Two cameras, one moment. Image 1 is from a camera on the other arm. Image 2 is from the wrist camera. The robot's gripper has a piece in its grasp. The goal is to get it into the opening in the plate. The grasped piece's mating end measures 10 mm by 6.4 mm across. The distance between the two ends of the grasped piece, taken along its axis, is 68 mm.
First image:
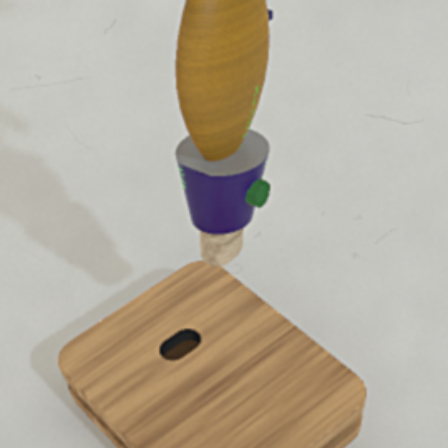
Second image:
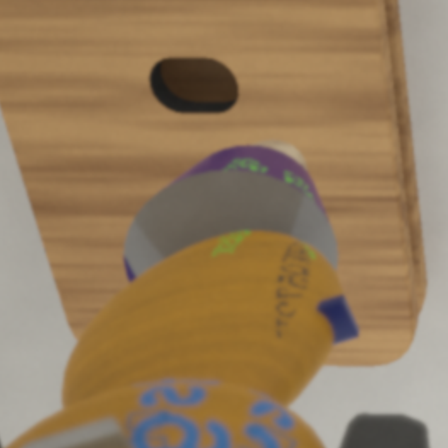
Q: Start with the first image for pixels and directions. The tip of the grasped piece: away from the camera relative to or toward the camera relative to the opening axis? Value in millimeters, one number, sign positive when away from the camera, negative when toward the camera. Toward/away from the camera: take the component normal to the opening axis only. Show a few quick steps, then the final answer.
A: The first image: tip at [221, 253], opening at [180, 344]
The second image: tip at [259, 171], opening at [194, 85]
Let g be the gap along the axis, d the offset away from the first image's camera, and s the offset to the right in the first image
s ≈ 11.4 mm
In the first image it looks 16.2 mm out along the axis: 0.66 g + 0.75 d - 0.04 s = 16.2
In the second image it looks 2.3 mm out along the axis: 0.47 g - 0.86 d - 0.2 s = 2.3
Solving: g = 19.3 mm, d = 5.2 mm
=> 5.2
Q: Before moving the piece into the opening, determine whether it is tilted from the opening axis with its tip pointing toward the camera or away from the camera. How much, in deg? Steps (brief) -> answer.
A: If it were straight, the piece would be seen about 47° from end-on
It's seen about 55° from end-on
Its back end leans 55 - 47 = 8° away from the camera, so its tip points toward the camera
=> 8° toward
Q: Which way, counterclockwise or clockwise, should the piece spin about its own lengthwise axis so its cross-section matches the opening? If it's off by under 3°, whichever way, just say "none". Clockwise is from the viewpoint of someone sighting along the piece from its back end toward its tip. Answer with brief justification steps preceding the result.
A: Across its tip, its midline runs from [210, 249] to [233, 258]
Matched to the opening, that would run from [212, 247] to [230, 260]
So it's rolled about 15° counterclockwise
=> Clockwise
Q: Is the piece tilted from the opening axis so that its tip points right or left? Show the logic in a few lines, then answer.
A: Tip at [221, 253]
30 mm back along its center line: [223, 100]
If it were straight, that would be at [208, 114]
The difference has a component of 17.7 px right
At about 5.99 px/mm, that's 17.7 / 5.99 = 3.0 mm
Its back end leans asin(3.0 / 30) = 6° that way, so its tip points left
=> Left
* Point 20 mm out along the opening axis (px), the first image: [167, 278]
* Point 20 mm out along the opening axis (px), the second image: [134, 155]
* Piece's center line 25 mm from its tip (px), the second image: [226, 276]
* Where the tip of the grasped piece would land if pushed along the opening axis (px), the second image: [303, 102]
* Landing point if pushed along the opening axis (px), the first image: [228, 319]
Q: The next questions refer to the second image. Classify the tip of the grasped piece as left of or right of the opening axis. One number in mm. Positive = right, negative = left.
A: 12.4
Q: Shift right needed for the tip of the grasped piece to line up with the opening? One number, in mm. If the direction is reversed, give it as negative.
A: -12.4
